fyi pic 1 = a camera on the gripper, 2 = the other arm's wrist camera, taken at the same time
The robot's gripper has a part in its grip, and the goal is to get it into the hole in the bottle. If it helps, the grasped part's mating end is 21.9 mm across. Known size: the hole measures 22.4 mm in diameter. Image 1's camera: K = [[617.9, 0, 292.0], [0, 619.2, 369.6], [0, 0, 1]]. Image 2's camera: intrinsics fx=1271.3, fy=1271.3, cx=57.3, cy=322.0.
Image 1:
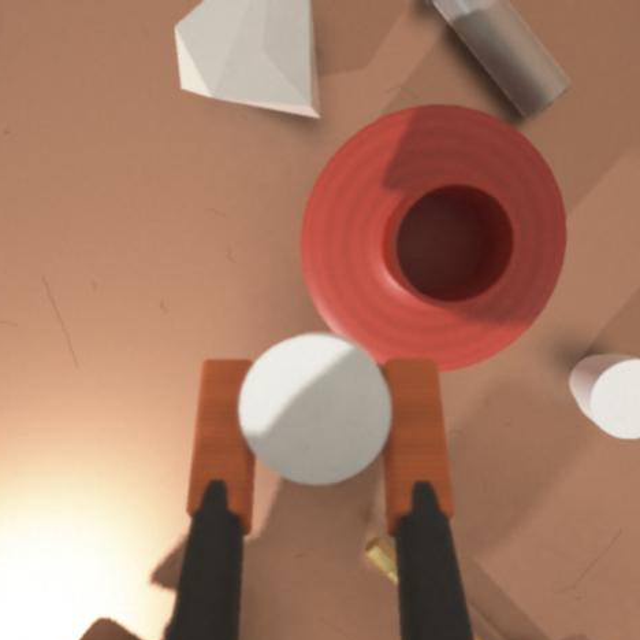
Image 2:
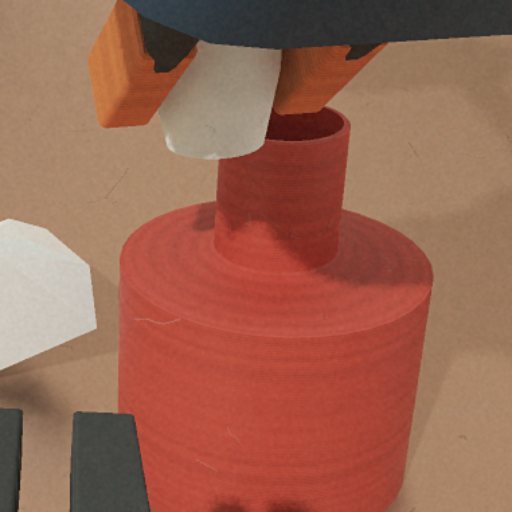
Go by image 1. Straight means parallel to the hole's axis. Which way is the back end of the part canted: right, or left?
It's canted left.
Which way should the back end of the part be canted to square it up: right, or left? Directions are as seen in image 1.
It should be canted right.
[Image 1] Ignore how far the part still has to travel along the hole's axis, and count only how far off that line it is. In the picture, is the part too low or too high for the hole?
It's too low in the picture.
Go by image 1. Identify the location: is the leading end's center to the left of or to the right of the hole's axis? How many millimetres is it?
left, 24 mm
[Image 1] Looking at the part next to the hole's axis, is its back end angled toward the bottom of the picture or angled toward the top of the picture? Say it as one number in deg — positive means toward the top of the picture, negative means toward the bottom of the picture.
+2
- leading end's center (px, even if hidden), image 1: (325, 381)
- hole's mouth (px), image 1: (454, 244)
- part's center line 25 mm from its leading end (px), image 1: (314, 410)
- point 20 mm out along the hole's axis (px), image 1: (477, 244)
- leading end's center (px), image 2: (215, 142)
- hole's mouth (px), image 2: (285, 120)
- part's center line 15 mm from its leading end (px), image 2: (213, 55)
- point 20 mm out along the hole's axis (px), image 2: (293, 18)
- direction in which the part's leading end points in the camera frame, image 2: [0.07, 0.88, 0.46]
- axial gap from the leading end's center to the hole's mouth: 8 mm
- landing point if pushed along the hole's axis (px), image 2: (212, 184)
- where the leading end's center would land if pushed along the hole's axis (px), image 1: (326, 373)
